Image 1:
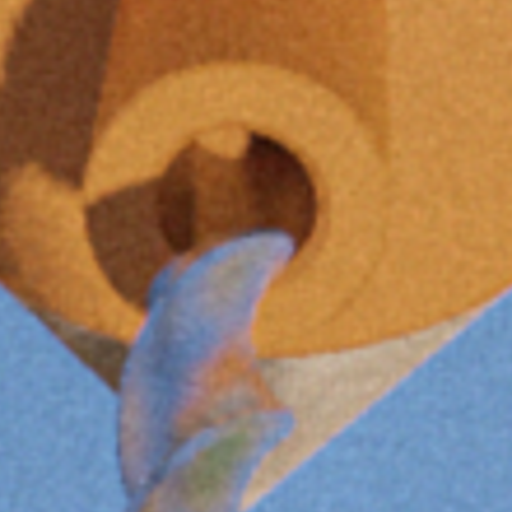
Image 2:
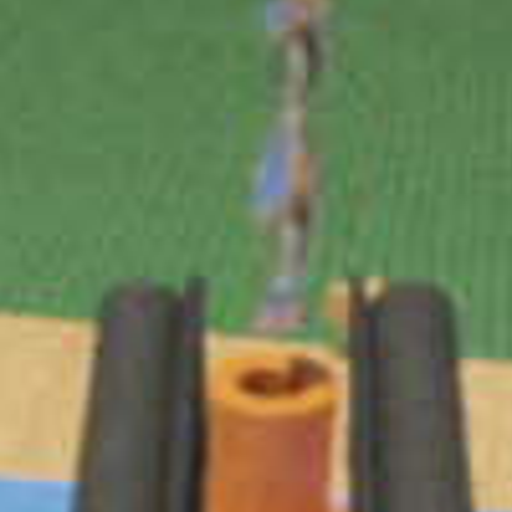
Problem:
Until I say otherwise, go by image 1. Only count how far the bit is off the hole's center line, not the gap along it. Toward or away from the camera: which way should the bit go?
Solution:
Toward the camera

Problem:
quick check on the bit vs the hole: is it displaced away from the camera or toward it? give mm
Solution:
away from the camera, 0.7 mm

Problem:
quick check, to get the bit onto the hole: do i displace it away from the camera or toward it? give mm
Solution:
toward the camera, 0.7 mm

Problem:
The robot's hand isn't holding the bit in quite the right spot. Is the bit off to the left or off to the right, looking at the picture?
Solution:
It's off to the left.

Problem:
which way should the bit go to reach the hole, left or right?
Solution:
right

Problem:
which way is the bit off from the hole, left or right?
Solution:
left
